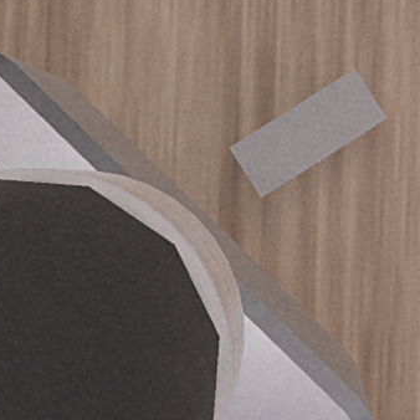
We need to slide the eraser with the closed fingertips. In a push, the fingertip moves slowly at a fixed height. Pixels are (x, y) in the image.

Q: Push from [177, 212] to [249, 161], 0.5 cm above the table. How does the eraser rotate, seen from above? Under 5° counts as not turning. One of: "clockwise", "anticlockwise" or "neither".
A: neither
